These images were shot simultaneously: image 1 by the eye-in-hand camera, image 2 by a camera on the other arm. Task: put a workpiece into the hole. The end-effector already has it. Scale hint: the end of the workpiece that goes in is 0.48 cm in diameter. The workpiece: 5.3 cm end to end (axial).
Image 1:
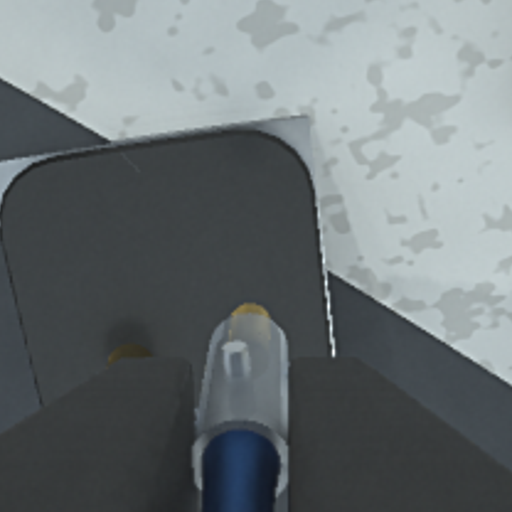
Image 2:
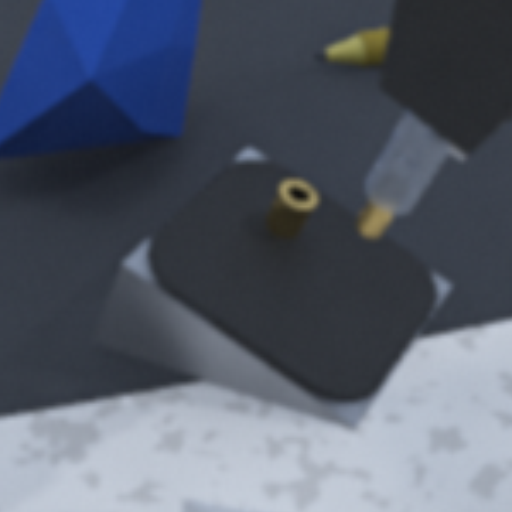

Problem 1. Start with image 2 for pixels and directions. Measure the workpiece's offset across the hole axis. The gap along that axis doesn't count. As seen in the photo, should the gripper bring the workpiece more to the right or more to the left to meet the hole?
It should bring it more to the left.
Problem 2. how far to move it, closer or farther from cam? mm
farther, 23.4 mm
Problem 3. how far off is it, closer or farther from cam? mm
closer, 23.4 mm
